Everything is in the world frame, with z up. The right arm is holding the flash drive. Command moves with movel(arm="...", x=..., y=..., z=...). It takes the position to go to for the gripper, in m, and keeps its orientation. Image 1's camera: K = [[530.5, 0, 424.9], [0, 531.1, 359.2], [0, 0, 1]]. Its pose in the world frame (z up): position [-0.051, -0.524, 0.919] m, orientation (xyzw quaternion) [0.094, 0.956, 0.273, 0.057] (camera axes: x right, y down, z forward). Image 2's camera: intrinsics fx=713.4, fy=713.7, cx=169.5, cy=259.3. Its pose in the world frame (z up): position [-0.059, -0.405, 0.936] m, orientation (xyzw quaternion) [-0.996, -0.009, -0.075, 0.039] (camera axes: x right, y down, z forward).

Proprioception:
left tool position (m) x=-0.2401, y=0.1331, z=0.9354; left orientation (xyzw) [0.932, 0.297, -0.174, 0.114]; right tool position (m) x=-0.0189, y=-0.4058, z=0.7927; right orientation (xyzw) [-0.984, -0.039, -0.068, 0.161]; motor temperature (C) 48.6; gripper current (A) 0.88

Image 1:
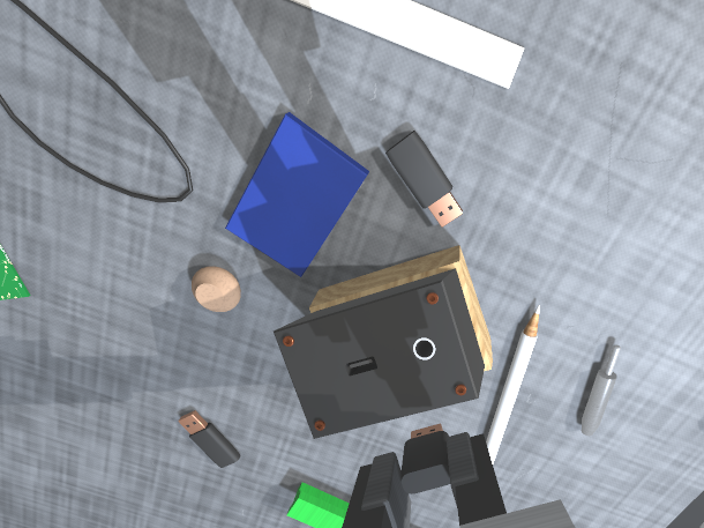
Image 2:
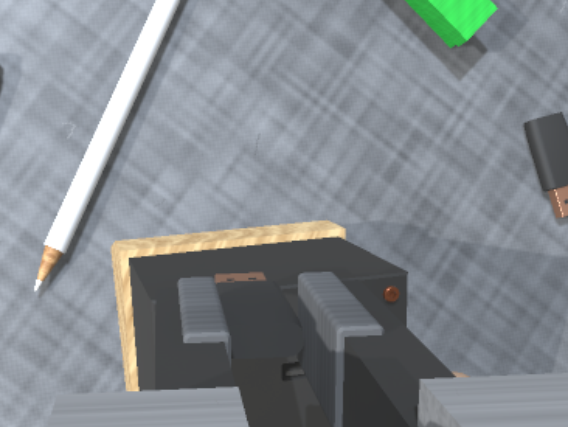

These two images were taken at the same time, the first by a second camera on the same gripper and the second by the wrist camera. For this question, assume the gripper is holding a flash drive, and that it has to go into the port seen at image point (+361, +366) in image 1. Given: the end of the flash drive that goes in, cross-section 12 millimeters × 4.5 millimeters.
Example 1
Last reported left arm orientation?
[0.932, 0.297, -0.174, 0.114]

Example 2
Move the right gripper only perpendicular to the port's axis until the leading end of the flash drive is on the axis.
movel(arm="right", x=0.0045, y=-0.4318, z=0.7833)

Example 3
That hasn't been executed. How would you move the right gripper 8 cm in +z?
movel(arm="right", x=-0.0189, y=-0.4058, z=0.8727)
